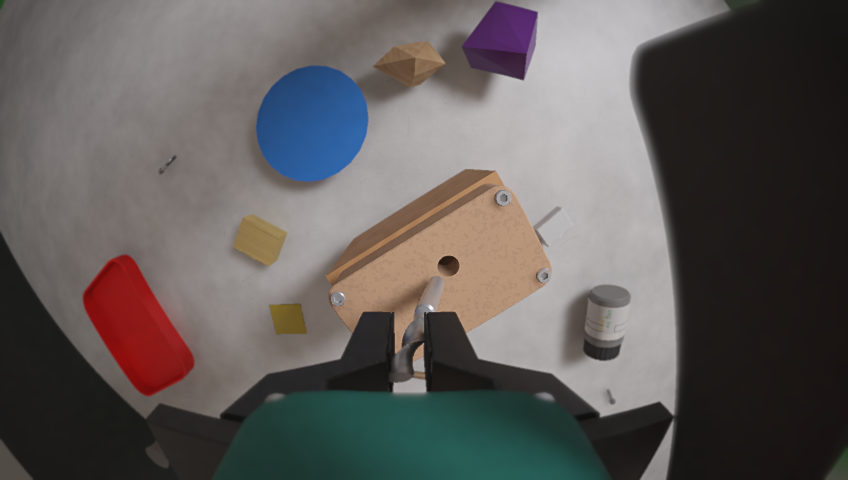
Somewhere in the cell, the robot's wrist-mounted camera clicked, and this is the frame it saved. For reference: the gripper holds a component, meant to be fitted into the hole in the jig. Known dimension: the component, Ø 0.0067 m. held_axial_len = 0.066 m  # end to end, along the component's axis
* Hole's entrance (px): [448, 266]
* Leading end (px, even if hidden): [436, 283]
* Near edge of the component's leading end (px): [434, 277]
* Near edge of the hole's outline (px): [445, 255]
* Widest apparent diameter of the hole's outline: 22 px
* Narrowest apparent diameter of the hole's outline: 21 px
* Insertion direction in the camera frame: [-0.04, -0.22, 0.97]
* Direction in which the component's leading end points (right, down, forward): [0.17, -0.22, 0.96]
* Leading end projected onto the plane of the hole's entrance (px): [436, 282]

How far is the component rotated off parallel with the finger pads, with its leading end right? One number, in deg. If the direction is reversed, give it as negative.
12

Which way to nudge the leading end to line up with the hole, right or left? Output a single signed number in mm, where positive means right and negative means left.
6.7

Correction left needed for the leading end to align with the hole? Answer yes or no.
No

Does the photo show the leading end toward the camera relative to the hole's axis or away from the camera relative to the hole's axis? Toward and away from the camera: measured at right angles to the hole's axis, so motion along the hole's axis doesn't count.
Away

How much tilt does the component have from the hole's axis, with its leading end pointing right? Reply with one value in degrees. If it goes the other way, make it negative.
12

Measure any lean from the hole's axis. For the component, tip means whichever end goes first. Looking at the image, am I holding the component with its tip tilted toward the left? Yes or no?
No
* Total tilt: 12°
